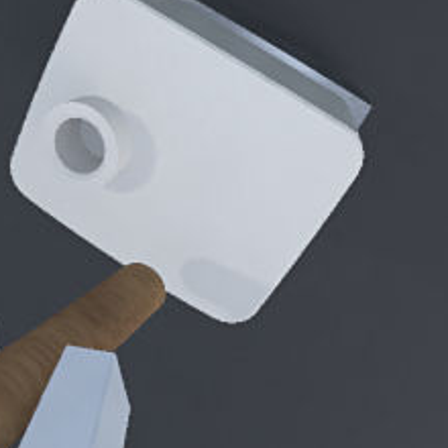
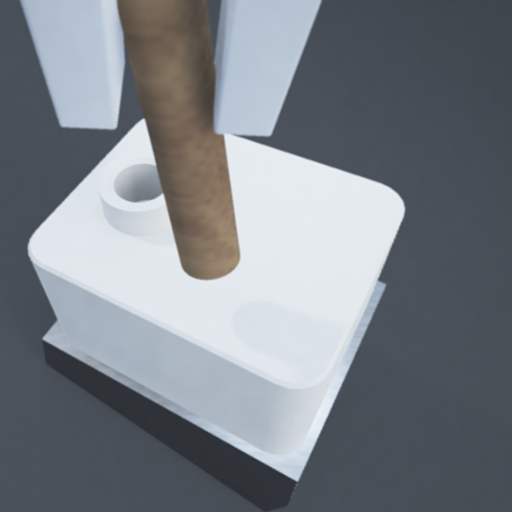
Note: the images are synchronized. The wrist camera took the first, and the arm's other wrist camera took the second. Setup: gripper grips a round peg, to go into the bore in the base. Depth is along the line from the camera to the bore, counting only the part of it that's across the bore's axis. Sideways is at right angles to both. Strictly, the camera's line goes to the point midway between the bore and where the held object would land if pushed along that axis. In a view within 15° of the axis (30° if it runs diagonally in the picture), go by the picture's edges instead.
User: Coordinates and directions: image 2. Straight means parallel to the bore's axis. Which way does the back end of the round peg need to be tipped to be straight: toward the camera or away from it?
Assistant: The back end needs to be tipped toward the camera.
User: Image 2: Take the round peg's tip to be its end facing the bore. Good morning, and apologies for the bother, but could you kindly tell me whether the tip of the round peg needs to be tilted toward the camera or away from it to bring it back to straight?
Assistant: Away
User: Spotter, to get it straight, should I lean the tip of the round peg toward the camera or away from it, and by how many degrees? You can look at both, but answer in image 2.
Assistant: Away from the camera, 9°
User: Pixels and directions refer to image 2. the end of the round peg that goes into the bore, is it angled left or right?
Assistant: right
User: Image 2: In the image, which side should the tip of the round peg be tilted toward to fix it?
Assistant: Left
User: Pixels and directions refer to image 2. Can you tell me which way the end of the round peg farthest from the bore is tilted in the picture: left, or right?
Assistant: Left
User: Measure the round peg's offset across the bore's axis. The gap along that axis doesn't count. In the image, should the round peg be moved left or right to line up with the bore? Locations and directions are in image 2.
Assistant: Left
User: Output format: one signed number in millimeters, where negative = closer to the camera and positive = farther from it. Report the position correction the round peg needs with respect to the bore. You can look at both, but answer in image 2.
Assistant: 32.7
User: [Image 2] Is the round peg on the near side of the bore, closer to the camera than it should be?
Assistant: Yes
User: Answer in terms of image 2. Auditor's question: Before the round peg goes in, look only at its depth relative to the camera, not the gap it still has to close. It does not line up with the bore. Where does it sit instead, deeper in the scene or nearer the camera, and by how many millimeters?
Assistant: Nearer the camera, 32.7 mm
